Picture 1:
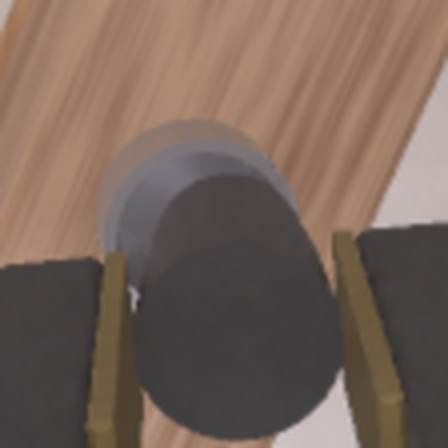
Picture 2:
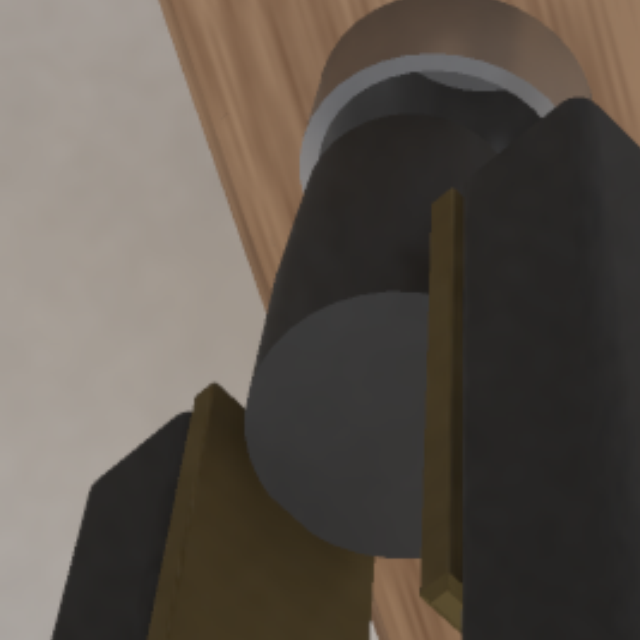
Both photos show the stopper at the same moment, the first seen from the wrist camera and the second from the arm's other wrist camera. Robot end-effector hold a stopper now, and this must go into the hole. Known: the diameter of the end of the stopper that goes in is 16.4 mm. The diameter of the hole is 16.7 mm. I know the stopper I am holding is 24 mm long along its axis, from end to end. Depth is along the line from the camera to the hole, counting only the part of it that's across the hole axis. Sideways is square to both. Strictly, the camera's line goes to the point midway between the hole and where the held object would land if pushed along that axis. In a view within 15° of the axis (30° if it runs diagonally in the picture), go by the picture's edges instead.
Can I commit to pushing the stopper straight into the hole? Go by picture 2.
No. Swing the stopper's back end 4.6 deg to the left and 6.6 deg further from the camera, pivoting on its leading end. Shift the stopper 1.6 mm to the right and 1.4 mm nearer to the camera. Then push it straight in.
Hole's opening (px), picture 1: [203, 236]
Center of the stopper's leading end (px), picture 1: [228, 245]
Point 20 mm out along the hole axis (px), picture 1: [240, 307]
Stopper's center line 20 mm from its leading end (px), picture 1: [236, 323]
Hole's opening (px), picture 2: [442, 178]
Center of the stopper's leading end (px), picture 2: [411, 210]
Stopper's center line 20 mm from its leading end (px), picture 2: [402, 384]
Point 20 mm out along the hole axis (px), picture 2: [405, 373]
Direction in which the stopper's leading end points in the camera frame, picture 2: [0.03, -0.33, 0.94]
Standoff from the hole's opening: 2.3 mm
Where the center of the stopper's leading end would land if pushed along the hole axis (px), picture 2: [415, 190]
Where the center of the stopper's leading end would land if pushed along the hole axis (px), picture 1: [224, 238]
